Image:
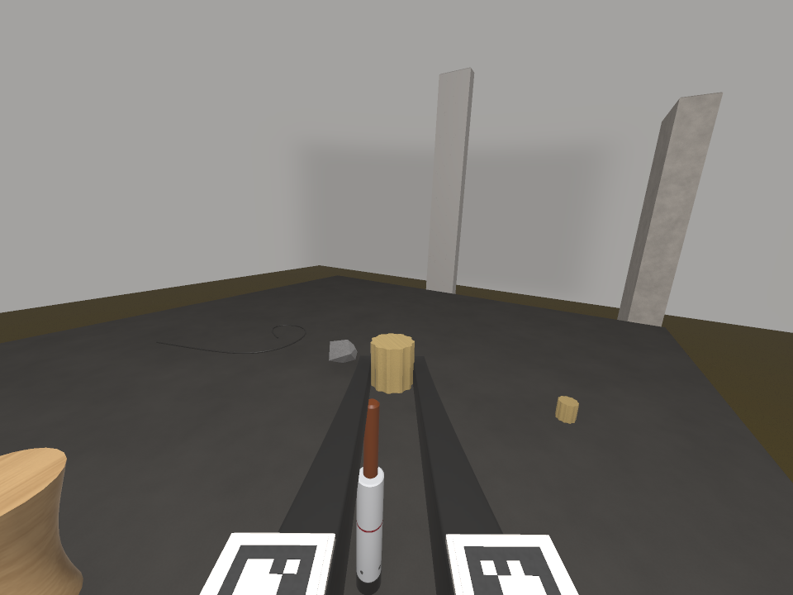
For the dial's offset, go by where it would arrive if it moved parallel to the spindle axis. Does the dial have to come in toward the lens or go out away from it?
out
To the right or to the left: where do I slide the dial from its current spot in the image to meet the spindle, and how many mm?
To the left, 8.3 mm
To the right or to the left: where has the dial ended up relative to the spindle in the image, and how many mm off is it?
To the right, 8.3 mm
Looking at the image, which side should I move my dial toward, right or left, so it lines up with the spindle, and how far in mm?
Left, 8.3 mm
